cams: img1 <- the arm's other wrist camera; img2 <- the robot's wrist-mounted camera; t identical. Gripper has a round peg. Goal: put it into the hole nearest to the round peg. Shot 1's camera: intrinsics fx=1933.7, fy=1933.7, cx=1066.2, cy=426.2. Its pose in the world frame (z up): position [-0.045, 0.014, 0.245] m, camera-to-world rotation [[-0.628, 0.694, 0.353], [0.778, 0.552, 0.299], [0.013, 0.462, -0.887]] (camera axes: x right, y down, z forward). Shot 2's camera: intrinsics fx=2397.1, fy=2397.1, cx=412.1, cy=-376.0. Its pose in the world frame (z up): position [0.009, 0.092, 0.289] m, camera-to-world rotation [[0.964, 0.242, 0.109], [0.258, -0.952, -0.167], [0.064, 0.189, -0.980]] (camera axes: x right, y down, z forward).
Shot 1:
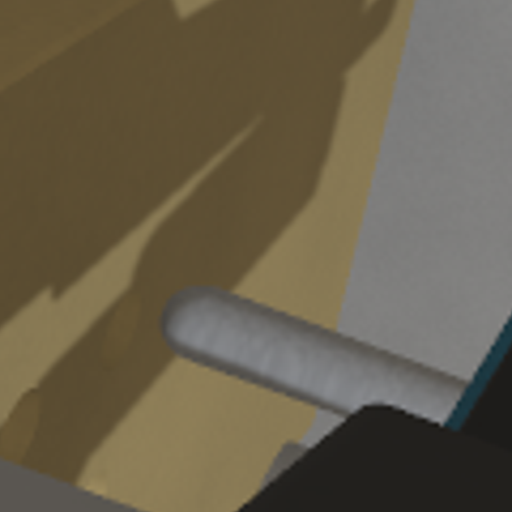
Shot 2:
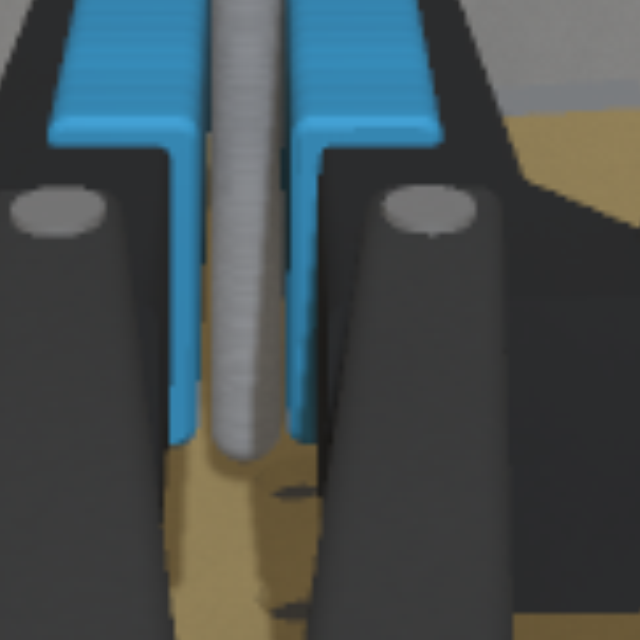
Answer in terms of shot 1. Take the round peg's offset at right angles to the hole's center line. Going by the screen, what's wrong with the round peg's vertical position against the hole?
It's high

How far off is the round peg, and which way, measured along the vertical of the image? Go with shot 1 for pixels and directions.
2.2 mm toward the top

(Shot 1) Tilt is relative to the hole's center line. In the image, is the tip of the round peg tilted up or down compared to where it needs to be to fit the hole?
up

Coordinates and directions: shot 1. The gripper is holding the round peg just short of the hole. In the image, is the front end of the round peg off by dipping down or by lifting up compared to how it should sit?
up

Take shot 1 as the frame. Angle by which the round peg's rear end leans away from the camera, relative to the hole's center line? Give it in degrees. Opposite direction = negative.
+2.5

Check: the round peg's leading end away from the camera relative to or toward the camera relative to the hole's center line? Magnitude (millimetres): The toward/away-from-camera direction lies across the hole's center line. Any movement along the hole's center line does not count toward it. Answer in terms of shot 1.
toward, 3.3 mm

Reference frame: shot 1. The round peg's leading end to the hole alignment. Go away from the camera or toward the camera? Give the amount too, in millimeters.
away, 3.3 mm
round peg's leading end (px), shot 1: [164, 309]
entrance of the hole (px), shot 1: [121, 331]
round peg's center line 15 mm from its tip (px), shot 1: [389, 392]
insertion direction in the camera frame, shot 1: [-0.93, -0.32, -0.18]
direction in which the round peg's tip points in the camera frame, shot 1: [-0.91, -0.36, -0.22]
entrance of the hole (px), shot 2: [297, 477]
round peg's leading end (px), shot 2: [246, 456]
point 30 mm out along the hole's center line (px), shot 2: [275, 94]
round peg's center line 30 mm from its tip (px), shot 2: [246, 64]
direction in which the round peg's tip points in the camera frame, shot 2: [-0.01, 0.98, 0.17]
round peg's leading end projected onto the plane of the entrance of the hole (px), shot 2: [248, 493]
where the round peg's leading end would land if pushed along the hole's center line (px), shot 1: [119, 295]
